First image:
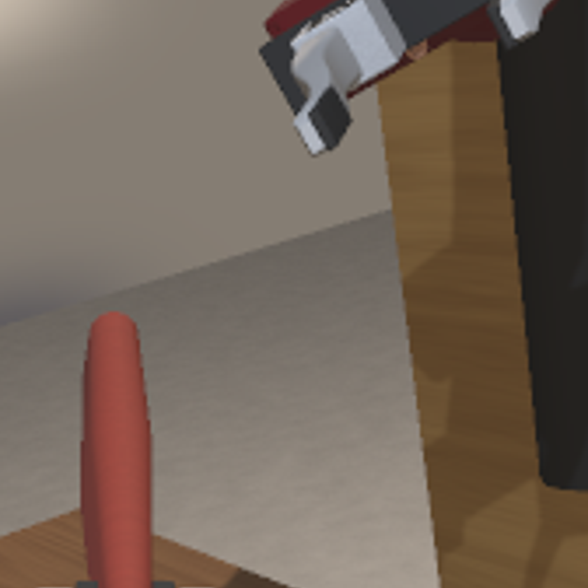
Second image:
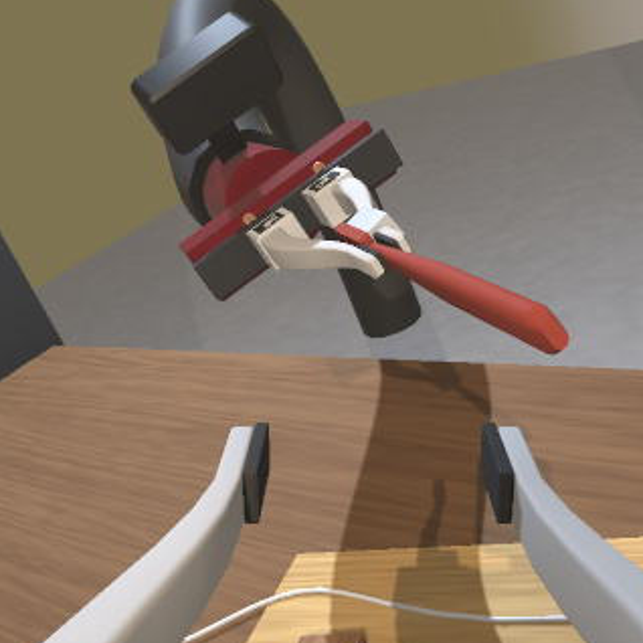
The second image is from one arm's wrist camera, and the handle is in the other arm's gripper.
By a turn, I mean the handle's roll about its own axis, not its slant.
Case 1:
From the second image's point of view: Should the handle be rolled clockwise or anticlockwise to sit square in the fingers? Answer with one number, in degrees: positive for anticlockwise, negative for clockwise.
-9
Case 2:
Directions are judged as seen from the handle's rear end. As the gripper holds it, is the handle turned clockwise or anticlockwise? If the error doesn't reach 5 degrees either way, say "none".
clockwise
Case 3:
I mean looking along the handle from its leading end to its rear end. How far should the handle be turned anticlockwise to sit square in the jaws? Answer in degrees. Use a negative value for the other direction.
-9
